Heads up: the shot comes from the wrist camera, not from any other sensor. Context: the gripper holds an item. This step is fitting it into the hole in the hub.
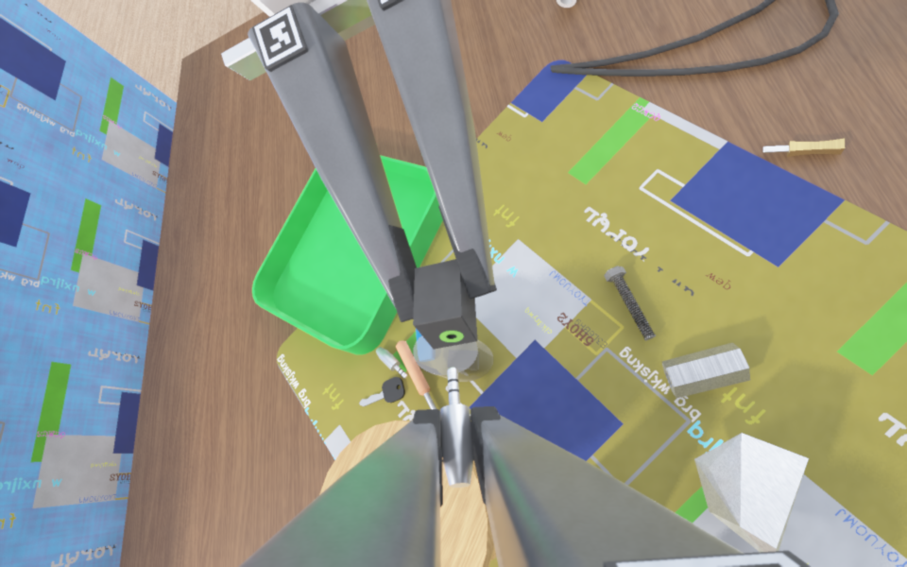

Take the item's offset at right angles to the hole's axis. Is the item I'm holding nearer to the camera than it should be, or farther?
It's farther than it should be.

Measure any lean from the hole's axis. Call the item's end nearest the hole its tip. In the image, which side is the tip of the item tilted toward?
Left

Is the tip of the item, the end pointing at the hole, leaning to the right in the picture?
No
